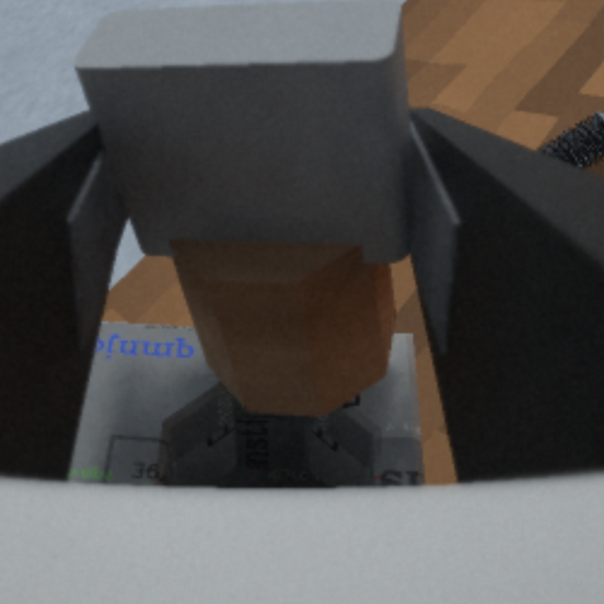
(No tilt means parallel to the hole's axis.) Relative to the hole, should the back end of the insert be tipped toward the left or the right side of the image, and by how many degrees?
Toward the right side, 10 degrees

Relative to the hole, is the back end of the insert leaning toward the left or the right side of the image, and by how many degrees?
Toward the left side, 10 degrees

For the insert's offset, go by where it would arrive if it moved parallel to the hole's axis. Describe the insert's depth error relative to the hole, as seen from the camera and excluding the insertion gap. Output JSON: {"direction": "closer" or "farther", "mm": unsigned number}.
{"direction": "farther", "mm": 15.4}

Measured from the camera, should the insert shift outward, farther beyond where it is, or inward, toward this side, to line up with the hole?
Inward

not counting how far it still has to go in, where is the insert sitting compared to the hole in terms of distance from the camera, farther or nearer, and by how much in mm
farther, 15.4 mm

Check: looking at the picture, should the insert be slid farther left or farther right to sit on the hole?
Farther left

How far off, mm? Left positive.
-3.9 mm
